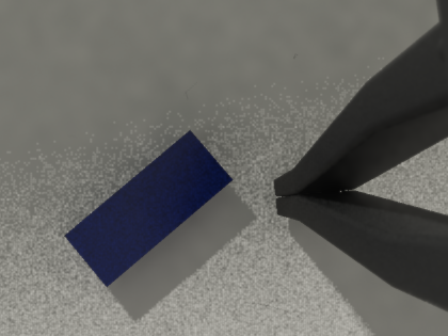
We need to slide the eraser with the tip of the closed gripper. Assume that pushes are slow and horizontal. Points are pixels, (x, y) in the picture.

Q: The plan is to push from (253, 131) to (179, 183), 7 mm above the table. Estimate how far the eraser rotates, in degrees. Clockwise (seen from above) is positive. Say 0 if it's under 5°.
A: 0
